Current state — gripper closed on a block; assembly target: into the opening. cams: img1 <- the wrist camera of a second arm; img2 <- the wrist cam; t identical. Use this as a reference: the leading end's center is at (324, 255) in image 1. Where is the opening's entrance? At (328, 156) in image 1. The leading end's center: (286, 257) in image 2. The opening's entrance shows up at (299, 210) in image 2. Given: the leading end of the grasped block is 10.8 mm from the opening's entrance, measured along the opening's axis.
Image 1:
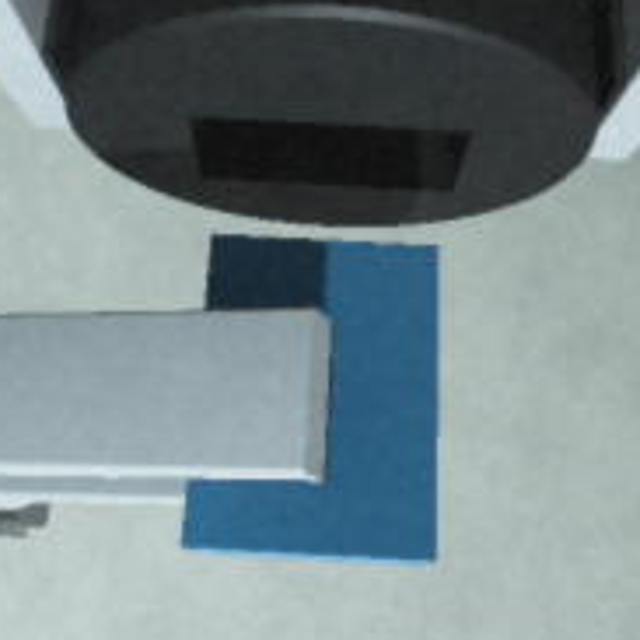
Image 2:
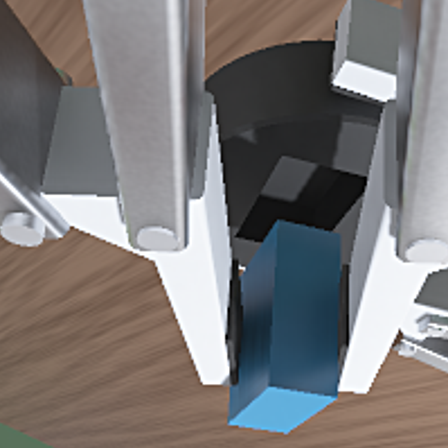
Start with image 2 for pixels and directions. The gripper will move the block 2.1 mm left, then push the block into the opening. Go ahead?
Not yet. That move goes the wrong way. Shift the block 2.1 mm right. Then guide it straight in.

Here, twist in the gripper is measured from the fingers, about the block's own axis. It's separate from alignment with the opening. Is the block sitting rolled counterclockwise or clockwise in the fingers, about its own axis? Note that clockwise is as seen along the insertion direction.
Clockwise
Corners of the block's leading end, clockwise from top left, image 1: (211, 232), (439, 245), (428, 277), (218, 265)
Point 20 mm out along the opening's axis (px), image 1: (318, 334)
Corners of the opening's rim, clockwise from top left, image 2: (282, 155), (375, 178), (313, 254), (234, 237)
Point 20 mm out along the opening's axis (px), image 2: (296, 303)
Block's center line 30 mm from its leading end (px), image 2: (278, 409)
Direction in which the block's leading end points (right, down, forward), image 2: [0.06, -0.93, 0.37]
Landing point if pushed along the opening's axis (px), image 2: (288, 208)
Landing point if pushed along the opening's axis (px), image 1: (329, 163)
